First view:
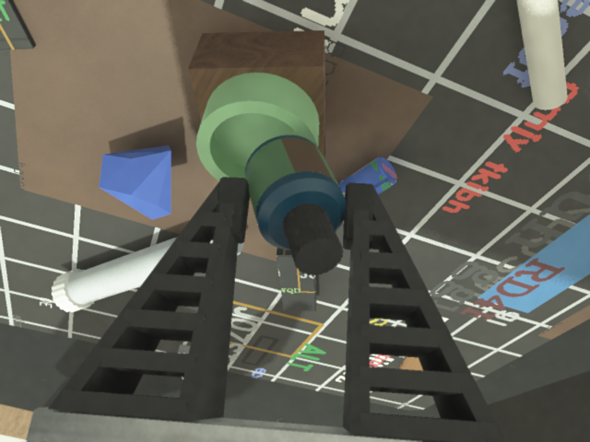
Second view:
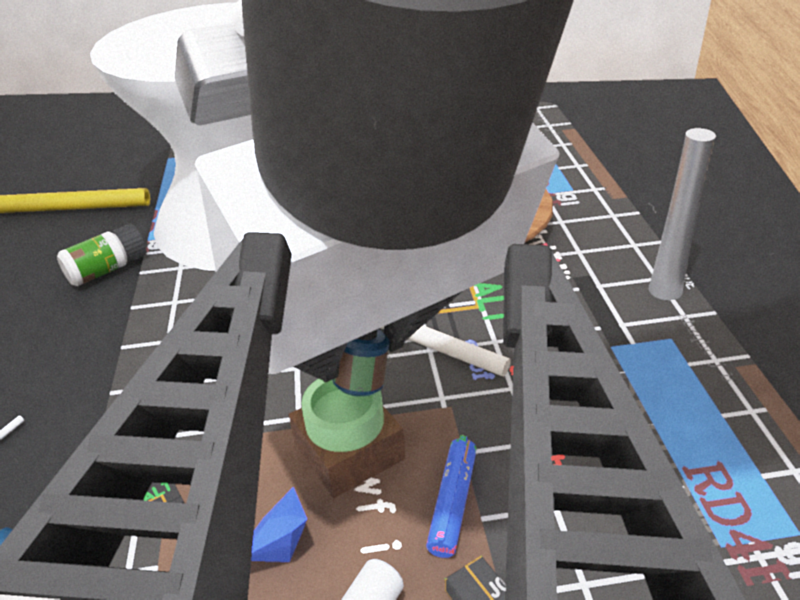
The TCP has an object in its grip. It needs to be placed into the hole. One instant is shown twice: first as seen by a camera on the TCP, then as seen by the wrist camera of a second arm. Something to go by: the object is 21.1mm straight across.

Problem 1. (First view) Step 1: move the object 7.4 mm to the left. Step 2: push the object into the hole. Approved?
No. Tilt the object's rear end 15° to the left and 12° away from the viewer, pivoting on its leading end. Then make that move, and push it straight in.
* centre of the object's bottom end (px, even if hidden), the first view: (283, 166)
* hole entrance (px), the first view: (257, 152)
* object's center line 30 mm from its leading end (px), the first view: (312, 240)
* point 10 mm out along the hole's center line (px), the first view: (252, 178)
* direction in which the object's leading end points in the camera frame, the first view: [-0.24, -0.62, 0.75]
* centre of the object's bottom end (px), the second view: (357, 385)
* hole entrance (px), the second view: (341, 399)
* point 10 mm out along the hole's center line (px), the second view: (339, 382)
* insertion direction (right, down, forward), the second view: [0.05, 0.78, 0.62]
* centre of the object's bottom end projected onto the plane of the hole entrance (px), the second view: (358, 393)
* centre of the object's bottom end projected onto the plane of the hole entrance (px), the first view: (284, 155)
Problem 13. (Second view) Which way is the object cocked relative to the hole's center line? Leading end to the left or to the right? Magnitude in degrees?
left, 12°
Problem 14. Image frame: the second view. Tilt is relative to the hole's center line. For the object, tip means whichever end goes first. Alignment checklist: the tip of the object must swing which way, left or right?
right
